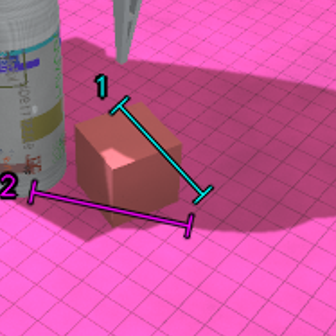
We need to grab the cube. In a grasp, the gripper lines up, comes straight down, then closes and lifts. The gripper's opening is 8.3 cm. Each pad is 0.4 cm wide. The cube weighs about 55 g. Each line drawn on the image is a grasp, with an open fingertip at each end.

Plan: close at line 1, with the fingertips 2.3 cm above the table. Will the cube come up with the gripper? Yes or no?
Yes
